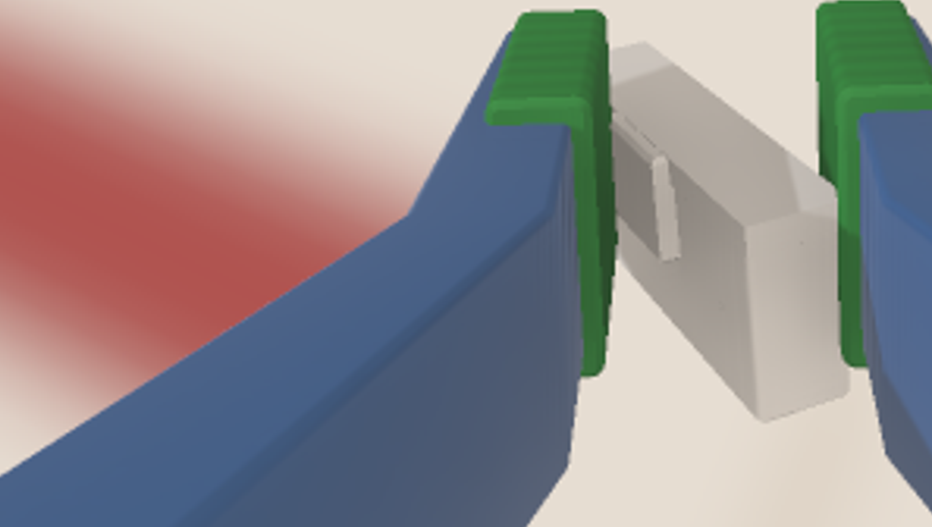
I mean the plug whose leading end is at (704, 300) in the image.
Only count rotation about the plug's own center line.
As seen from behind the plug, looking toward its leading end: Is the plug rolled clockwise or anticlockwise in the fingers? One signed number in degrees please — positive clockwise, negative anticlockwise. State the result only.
-24
